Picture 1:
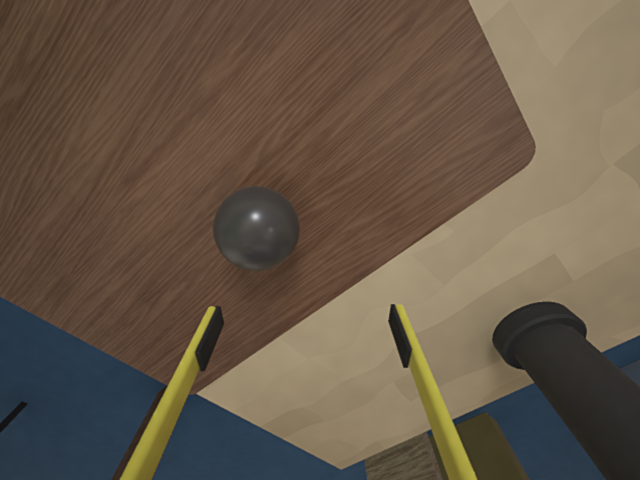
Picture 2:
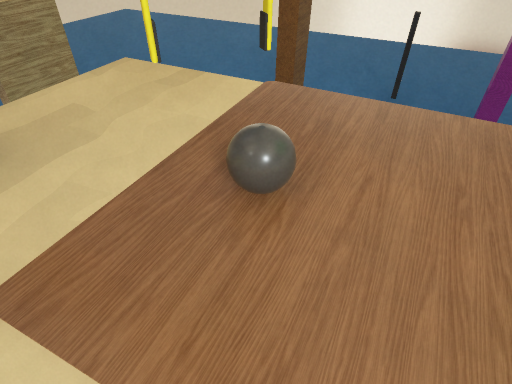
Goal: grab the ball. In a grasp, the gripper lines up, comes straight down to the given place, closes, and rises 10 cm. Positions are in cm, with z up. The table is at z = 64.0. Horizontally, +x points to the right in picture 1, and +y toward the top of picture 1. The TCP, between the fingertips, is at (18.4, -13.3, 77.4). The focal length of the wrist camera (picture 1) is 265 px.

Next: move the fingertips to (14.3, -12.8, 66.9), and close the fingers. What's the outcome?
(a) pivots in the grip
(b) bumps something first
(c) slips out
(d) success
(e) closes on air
d

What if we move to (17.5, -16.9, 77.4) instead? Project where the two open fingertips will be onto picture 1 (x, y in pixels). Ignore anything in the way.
(215, 367) and (362, 365)

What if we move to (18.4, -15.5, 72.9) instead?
(250, 288) and (367, 287)

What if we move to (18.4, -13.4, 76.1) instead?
(231, 297) and (382, 295)

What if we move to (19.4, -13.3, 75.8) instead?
(251, 291) and (399, 289)

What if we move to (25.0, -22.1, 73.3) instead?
(350, 363) and (450, 362)

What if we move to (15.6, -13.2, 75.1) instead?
(180, 280) and (324, 279)

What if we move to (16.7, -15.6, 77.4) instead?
(194, 349) and (347, 347)

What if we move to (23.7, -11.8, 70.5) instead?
(333, 220) and (446, 219)
